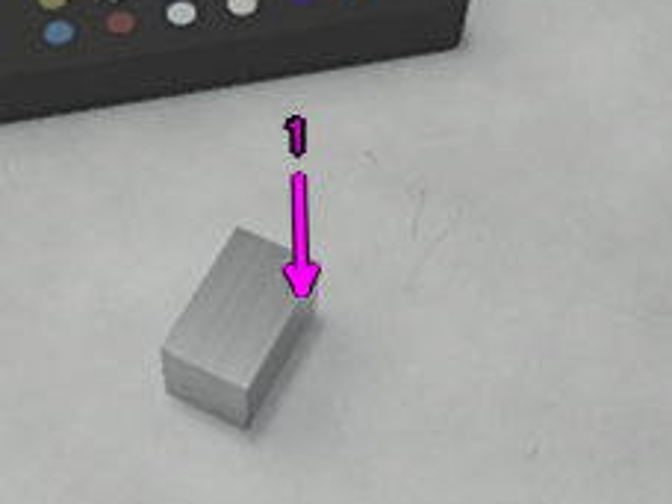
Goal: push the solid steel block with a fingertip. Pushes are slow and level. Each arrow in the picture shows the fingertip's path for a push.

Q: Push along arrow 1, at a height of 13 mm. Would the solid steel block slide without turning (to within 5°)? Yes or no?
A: No
